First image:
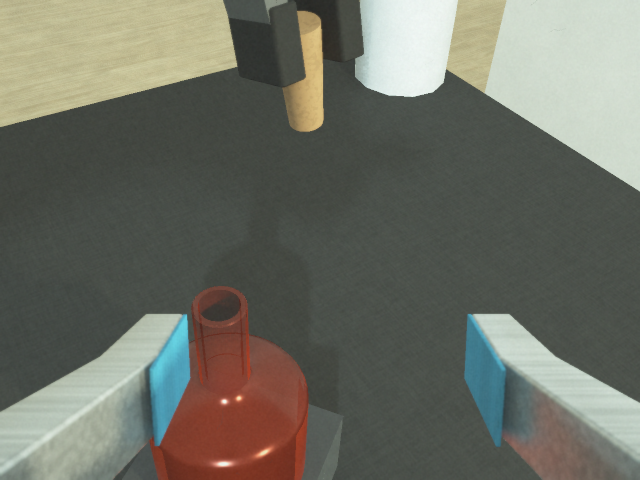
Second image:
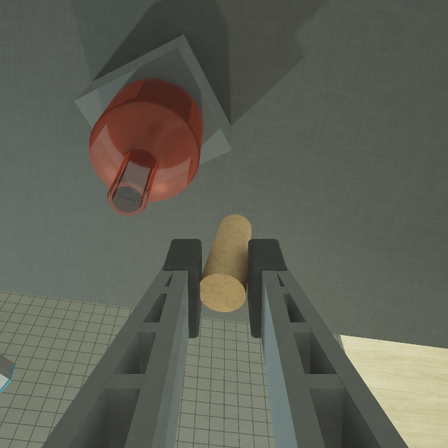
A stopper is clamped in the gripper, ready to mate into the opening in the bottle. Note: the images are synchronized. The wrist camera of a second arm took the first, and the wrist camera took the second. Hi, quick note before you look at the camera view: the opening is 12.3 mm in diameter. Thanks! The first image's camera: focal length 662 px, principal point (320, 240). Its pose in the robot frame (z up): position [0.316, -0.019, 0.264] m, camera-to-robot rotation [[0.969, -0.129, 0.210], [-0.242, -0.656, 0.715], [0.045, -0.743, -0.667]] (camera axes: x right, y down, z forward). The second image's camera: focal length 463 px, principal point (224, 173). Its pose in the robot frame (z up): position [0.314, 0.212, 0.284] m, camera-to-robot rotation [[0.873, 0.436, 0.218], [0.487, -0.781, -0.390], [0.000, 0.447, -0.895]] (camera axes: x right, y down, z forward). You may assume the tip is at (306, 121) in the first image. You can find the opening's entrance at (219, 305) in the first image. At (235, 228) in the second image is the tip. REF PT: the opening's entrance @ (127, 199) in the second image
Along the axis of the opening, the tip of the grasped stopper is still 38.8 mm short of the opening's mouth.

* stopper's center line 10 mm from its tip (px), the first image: (303, 92)
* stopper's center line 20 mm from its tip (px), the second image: (227, 266)
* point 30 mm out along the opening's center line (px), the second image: (110, 242)
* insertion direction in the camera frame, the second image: [0.00, -0.45, 0.89]
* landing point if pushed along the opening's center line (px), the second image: (233, 173)
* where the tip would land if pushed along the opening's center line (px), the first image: (302, 222)

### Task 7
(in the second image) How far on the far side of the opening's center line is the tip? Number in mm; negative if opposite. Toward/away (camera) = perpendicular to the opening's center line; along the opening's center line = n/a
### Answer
-20.3

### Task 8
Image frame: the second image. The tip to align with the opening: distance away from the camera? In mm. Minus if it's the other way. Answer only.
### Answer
20.3

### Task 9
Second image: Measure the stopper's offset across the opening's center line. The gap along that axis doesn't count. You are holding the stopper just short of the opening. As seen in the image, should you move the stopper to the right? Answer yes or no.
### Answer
No

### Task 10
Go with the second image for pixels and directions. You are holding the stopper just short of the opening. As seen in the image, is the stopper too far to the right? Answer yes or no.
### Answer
Yes

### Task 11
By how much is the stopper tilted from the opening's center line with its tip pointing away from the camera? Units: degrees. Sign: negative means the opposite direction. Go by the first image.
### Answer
5

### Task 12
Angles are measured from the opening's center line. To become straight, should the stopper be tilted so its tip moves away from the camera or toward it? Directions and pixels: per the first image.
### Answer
It should be tilted so its tip moves toward the camera.

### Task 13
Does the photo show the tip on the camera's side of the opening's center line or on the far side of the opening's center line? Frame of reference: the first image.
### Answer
far side

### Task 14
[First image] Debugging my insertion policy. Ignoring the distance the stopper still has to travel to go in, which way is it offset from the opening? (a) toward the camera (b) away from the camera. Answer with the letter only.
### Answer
b
